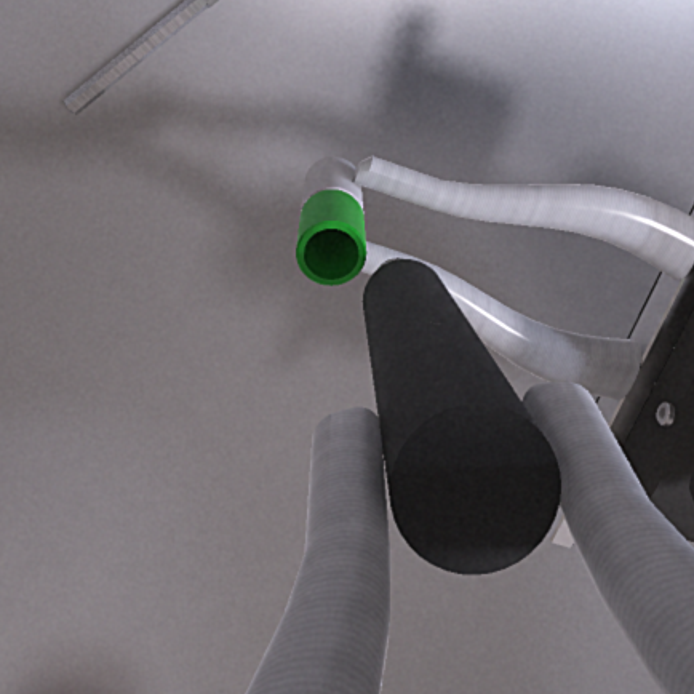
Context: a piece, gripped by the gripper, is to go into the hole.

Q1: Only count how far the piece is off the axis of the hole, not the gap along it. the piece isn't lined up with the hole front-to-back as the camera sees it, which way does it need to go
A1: forward, toward the camera
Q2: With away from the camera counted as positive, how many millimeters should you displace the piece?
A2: -5.8 mm
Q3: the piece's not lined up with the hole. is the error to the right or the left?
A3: to the right
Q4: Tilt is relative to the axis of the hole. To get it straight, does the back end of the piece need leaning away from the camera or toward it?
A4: Away from the camera
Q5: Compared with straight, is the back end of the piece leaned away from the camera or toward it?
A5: Toward the camera
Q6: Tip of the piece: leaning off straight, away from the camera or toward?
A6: Away
